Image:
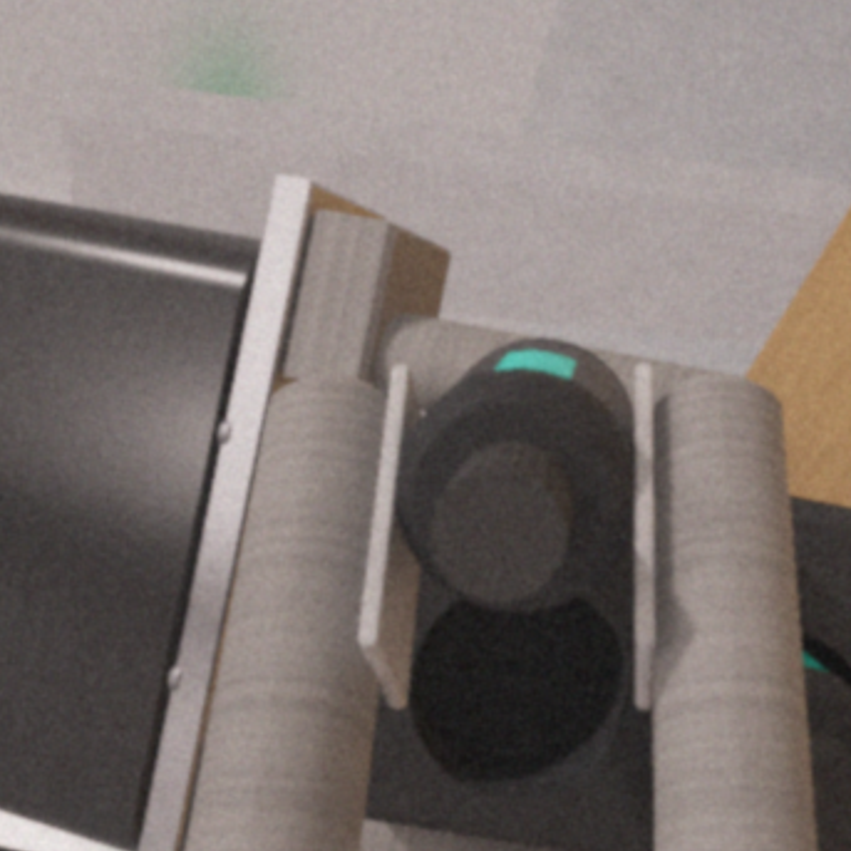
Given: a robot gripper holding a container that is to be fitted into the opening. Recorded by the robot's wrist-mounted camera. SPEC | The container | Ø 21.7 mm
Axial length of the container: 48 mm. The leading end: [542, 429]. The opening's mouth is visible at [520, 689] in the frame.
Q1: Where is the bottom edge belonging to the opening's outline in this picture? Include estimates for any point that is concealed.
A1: [520, 799]
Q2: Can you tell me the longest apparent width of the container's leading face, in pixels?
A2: 152 px
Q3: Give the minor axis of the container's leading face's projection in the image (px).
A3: 148 px
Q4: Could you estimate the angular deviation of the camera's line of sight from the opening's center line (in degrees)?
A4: 13 deg
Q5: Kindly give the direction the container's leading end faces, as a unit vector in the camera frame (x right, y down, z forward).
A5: [0.01, -0.17, 0.99]
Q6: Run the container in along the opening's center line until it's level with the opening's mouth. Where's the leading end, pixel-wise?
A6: [541, 427]
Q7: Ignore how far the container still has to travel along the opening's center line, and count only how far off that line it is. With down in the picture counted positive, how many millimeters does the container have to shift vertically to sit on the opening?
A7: 31 mm
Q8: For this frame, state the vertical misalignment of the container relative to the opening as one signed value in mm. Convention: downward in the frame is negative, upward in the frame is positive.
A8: +31 mm
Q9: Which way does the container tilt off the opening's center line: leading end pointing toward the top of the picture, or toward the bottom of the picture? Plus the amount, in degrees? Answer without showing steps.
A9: Up, 8 deg
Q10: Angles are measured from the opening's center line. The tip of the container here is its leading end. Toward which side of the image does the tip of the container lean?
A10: Right
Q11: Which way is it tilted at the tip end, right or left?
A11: right
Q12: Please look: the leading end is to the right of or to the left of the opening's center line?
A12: Right
